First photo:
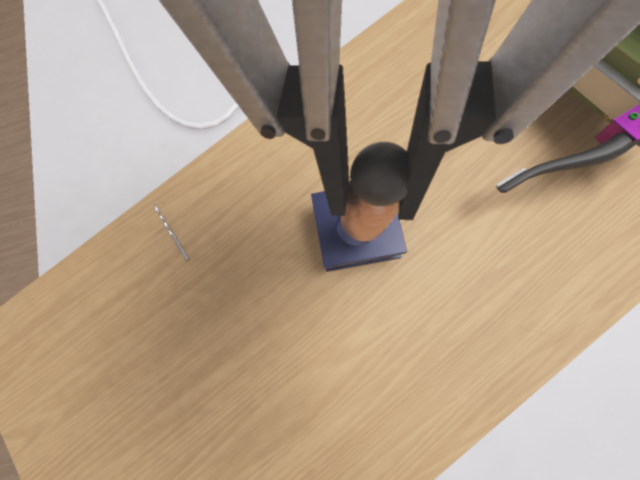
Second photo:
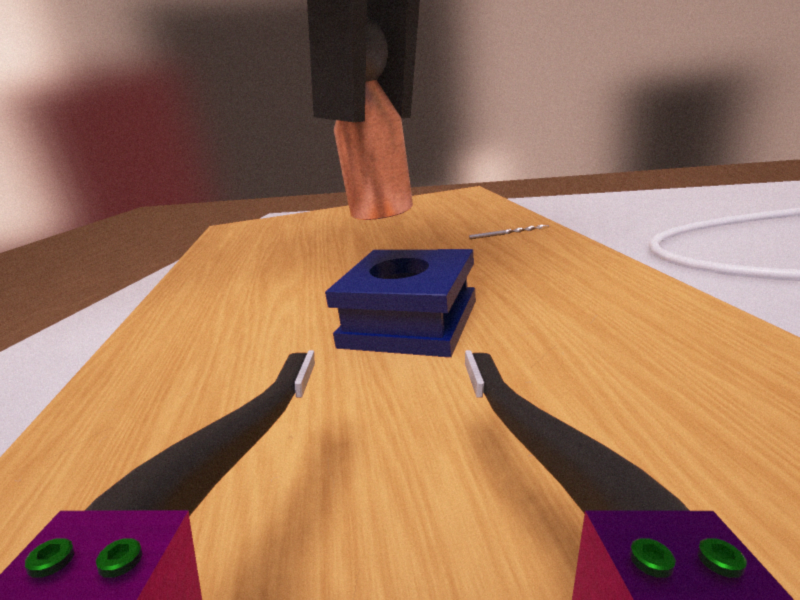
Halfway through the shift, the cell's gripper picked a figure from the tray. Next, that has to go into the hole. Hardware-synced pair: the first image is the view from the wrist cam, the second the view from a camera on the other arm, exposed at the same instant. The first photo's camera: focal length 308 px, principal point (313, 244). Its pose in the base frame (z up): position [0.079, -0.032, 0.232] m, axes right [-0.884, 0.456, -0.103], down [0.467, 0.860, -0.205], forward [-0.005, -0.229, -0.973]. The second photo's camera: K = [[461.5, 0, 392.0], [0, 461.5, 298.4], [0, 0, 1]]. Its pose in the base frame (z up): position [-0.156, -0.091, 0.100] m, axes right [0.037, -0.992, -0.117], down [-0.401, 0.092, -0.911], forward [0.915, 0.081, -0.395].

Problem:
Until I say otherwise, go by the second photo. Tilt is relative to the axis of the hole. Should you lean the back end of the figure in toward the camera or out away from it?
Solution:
away
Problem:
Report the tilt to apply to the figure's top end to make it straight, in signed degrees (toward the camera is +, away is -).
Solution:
-2°
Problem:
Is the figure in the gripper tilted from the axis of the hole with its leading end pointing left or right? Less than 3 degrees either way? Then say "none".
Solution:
none
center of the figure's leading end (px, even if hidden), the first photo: (364, 218)
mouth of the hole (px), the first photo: (357, 225)
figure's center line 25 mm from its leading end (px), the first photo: (369, 204)
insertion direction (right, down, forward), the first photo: [0.10, 0.20, 0.97]
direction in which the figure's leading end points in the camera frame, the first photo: [0.05, 0.19, 0.98]
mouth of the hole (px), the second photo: (399, 267)
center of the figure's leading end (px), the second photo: (381, 210)
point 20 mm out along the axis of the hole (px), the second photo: (394, 225)
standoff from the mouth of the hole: 28 mm
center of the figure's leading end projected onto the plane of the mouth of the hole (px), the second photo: (389, 269)
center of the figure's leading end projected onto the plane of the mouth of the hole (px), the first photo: (361, 230)
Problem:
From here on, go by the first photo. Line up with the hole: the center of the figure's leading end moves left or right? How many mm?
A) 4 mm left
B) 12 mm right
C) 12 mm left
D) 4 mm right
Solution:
A
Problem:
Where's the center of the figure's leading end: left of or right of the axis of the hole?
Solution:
right
